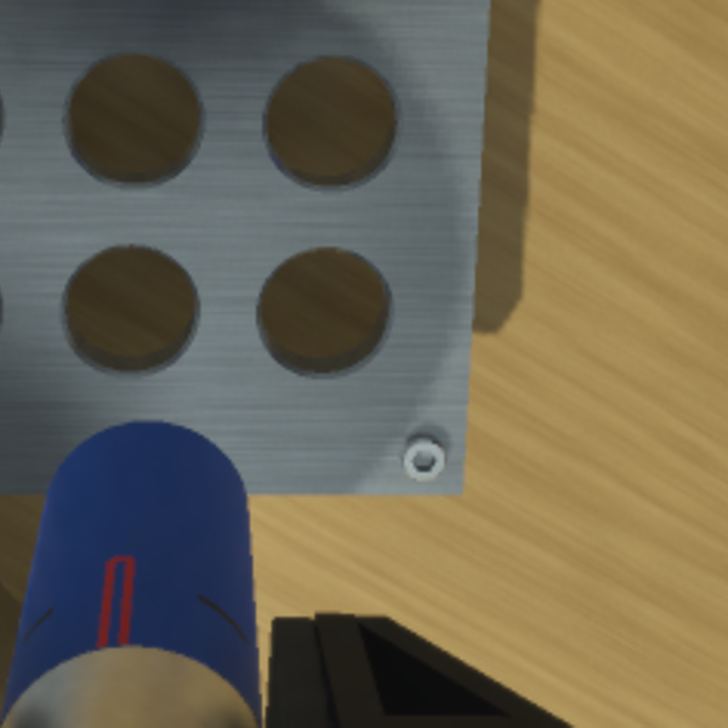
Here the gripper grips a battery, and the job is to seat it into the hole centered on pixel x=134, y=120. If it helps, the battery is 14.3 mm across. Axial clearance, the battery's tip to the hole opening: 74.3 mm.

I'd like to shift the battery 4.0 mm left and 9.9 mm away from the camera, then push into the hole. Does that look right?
No. That move goes the wrong way. Move the battery 4.0 mm left and 9.9 mm toward the camera. Then push it straight in.
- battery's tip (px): (147, 513)
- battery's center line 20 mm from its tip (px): (134, 700)
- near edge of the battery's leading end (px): (155, 418)
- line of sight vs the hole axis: 14 deg
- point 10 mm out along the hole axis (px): (131, 141)
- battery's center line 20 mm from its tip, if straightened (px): (139, 694)
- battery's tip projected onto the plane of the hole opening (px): (160, 202)
